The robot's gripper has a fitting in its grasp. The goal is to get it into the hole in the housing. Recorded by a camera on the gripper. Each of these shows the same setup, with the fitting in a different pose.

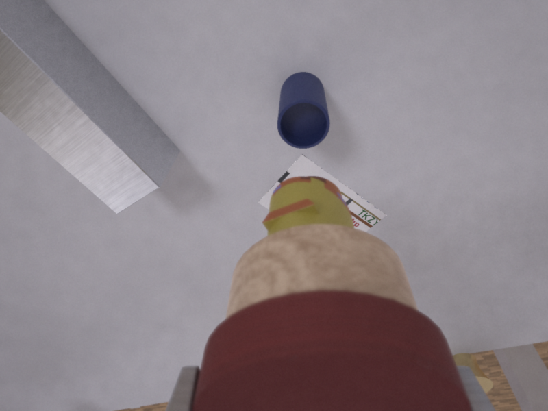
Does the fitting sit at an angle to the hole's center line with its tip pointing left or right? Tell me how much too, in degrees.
Left, 1°

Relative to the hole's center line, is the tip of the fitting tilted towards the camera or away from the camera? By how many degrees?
Towards, 2°

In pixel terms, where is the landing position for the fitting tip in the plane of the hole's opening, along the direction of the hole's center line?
(306, 129)

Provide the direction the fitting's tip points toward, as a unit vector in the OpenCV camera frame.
[0.03, -0.62, 0.79]

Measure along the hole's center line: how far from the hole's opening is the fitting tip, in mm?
65.4 mm

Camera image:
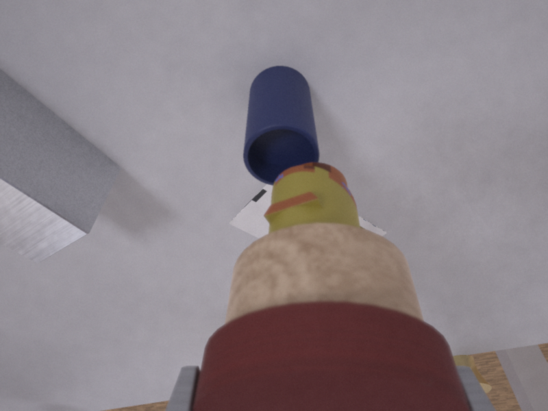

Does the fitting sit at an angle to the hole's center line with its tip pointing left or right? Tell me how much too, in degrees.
Right, 3°

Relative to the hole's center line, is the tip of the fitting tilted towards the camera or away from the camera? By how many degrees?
Away, 1°

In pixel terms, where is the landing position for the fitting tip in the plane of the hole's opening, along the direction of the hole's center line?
(313, 179)

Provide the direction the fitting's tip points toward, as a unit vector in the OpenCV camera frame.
[0.05, -0.69, 0.72]

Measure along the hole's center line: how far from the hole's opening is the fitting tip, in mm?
4.6 mm

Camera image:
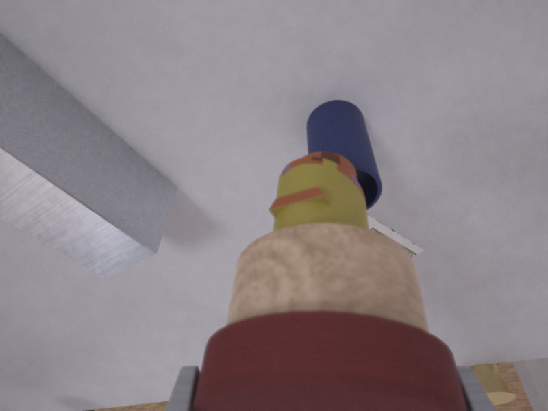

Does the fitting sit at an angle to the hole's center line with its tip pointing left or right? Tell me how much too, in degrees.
Right, 4°

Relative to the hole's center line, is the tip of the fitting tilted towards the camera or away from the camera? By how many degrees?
Towards, 3°

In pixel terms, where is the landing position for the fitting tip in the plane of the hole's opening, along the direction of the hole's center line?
(321, 170)

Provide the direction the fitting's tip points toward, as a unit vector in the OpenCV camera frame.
[0.08, -0.74, 0.66]

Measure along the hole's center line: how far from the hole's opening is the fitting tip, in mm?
3.6 mm

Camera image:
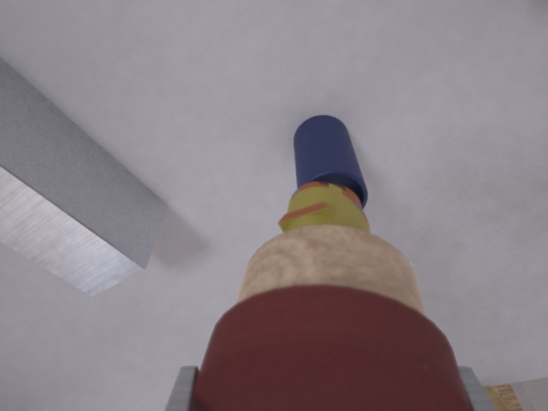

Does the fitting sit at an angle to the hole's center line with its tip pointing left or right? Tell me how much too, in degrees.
Right, 7°

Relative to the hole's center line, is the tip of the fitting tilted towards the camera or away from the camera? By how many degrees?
Away, 6°

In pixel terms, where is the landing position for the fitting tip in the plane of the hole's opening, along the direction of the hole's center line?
(328, 200)

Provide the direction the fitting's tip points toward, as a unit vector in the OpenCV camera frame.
[0.14, -0.57, 0.81]

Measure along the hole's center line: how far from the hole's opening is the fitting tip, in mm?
5.2 mm

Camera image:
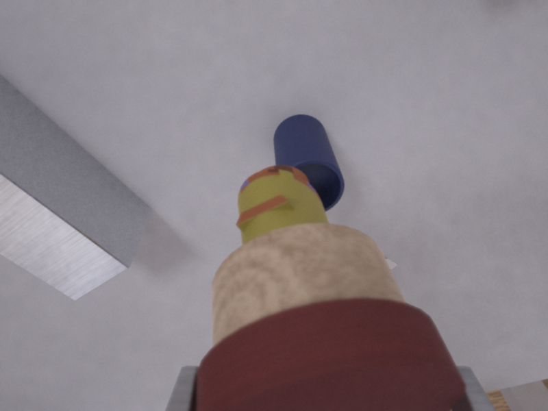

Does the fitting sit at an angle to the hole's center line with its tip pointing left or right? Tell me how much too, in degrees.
Left, 5°

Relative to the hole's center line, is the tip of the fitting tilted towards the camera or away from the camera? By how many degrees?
Towards, 8°

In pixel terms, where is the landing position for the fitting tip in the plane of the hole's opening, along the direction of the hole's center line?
(275, 173)

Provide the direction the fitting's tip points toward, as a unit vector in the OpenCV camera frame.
[-0.14, -0.68, 0.72]

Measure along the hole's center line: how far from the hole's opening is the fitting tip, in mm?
12.0 mm

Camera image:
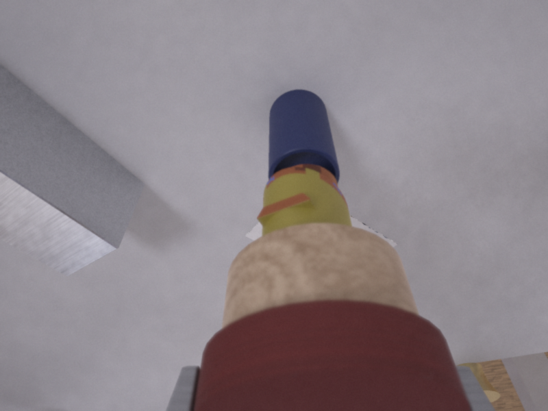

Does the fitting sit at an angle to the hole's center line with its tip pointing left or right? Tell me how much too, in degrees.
0°

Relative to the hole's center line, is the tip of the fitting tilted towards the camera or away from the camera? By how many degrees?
0°

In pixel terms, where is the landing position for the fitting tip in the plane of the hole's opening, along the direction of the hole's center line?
(304, 178)

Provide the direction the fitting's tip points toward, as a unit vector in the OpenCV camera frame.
[0.00, -0.68, 0.73]

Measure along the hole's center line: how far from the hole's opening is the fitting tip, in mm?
6.4 mm

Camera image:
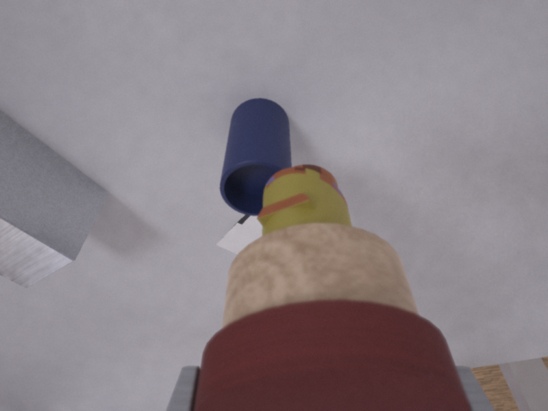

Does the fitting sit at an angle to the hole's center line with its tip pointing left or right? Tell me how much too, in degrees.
0°

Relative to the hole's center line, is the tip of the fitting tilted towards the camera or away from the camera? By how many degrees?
0°

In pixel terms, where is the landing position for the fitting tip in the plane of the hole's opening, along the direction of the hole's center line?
(304, 188)

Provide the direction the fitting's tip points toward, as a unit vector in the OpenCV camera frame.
[0.00, -0.68, 0.73]

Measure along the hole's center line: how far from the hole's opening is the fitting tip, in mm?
0.1 mm

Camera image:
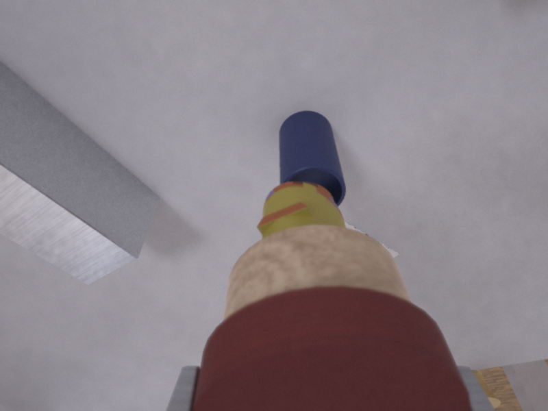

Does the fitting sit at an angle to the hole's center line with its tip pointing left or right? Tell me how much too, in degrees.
Left, 1°

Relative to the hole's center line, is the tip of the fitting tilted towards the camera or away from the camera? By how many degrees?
Away, 6°

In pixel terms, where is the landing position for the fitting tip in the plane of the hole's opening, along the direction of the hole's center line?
(301, 187)

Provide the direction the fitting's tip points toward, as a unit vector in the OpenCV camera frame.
[0.00, -0.58, 0.81]

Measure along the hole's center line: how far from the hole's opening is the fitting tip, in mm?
12.3 mm
